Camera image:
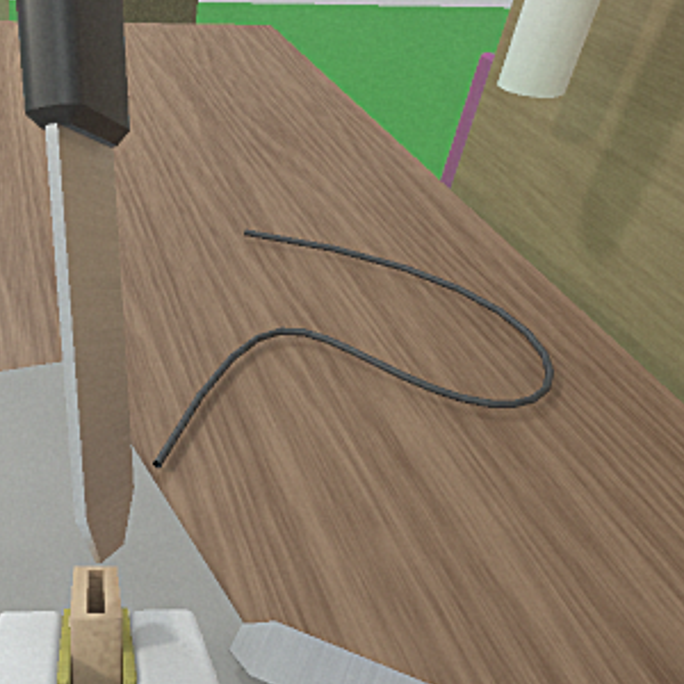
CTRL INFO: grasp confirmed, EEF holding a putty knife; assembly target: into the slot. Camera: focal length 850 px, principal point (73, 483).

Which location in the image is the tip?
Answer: (110, 553)
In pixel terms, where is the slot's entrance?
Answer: (95, 589)
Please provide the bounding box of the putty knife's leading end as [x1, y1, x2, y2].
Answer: [95, 544, 123, 563]
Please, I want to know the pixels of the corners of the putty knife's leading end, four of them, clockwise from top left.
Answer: (95, 563), (118, 544), (123, 544), (100, 563)
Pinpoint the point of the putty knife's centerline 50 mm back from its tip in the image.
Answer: (87, 214)
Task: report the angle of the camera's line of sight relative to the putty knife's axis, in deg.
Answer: 74°
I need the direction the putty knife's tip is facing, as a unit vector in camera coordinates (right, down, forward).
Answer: [0.07, 0.98, 0.19]
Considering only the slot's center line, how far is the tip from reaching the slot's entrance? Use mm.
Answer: 6.3 mm
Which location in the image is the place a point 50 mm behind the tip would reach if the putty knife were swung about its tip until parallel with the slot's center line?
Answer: (106, 214)
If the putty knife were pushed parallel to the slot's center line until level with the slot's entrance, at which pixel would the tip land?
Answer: (110, 592)
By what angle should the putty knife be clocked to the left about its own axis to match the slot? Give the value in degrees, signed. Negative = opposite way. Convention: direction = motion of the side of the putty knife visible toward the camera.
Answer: -21
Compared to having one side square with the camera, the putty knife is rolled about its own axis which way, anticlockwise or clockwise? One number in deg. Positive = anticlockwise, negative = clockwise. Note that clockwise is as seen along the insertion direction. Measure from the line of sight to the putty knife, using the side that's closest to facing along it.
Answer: -21
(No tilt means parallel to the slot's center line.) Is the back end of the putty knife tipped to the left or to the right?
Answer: left
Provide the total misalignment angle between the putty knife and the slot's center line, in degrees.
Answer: 3°
